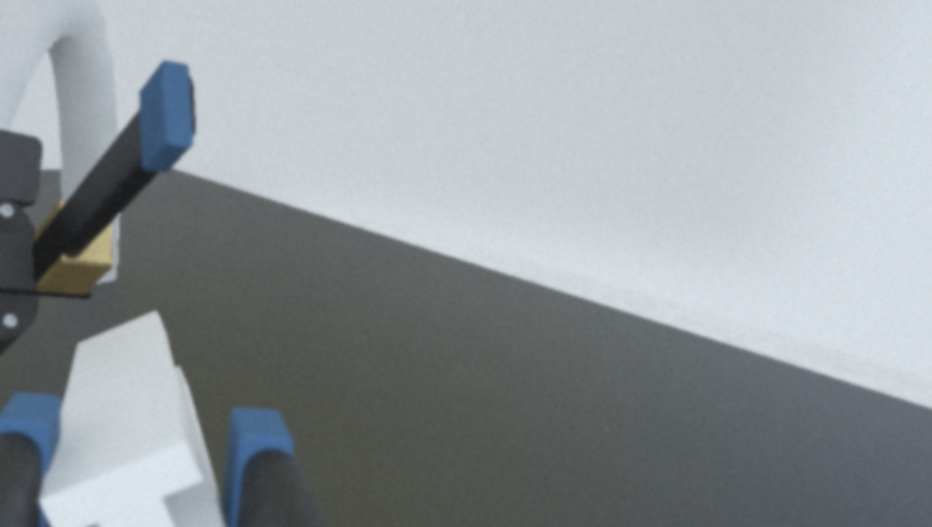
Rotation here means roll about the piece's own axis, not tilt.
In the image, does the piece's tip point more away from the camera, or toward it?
Away
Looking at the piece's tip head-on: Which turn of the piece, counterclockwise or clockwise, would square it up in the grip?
Counterclockwise
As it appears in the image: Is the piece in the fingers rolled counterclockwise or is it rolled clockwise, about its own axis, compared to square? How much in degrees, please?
26 degrees counterclockwise
